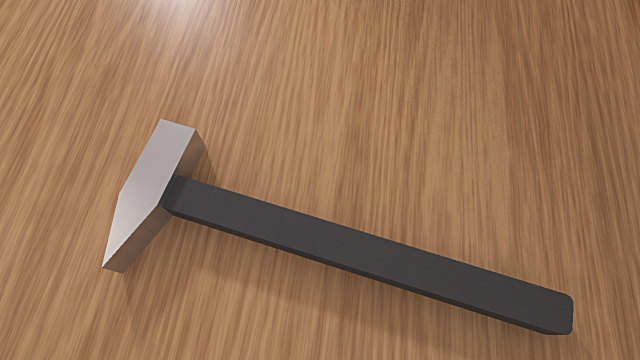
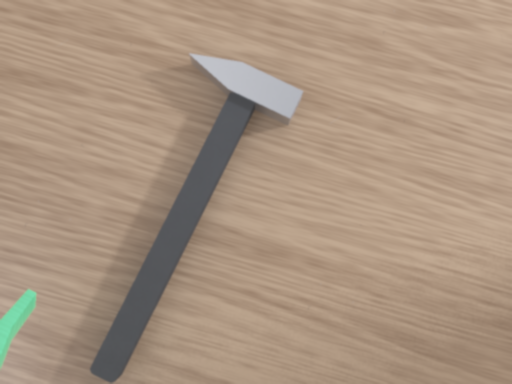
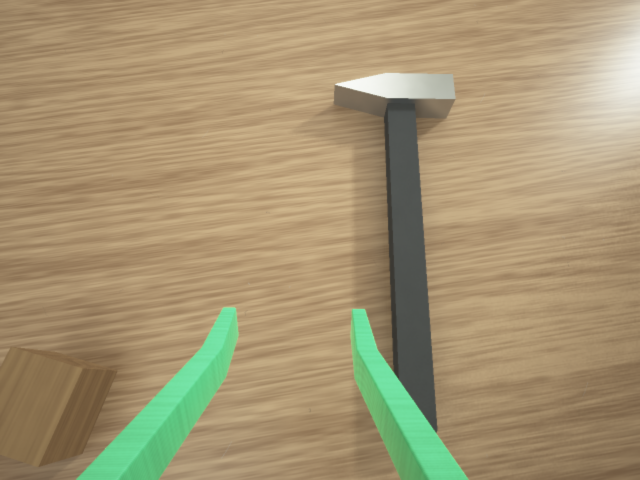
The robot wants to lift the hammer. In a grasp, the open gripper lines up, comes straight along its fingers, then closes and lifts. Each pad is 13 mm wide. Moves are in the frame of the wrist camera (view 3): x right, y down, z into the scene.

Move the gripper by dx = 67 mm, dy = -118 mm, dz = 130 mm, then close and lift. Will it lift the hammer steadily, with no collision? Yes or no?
Yes

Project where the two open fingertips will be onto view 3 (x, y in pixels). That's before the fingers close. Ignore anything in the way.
(370, 117) and (431, 117)

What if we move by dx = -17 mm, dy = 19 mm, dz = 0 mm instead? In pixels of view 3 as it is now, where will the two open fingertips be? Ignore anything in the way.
(191, 371) and (305, 372)

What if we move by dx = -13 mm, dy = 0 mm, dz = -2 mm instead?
(202, 323) and (317, 324)

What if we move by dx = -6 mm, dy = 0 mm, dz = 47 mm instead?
(245, 302) and (332, 302)

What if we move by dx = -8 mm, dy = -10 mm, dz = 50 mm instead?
(241, 281) and (326, 282)
